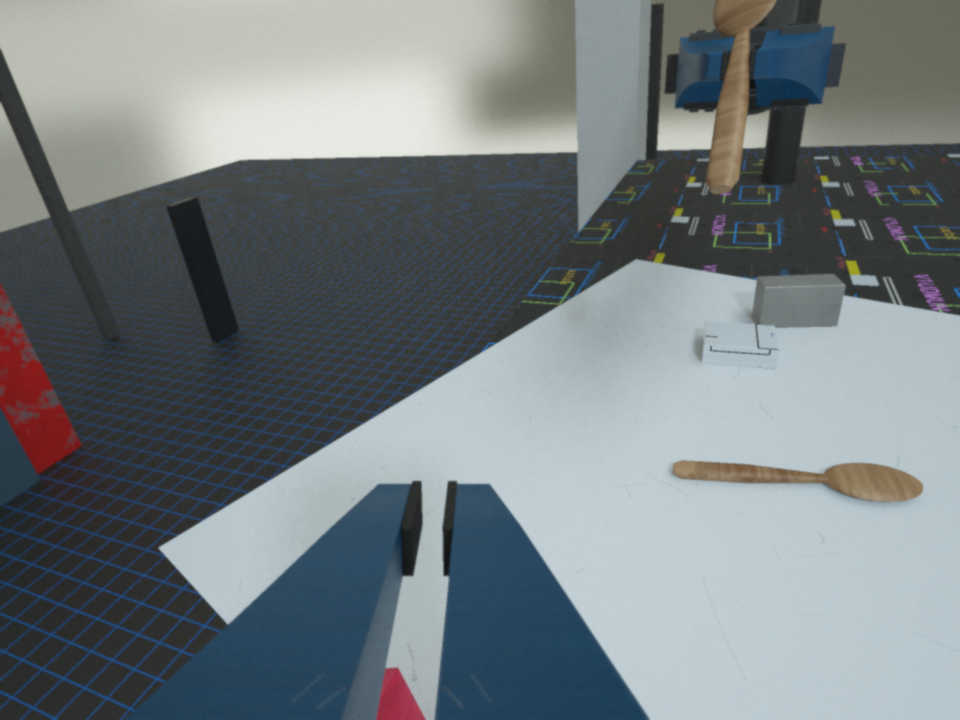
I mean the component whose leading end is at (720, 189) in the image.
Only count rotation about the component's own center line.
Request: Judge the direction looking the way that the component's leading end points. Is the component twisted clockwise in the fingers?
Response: yes
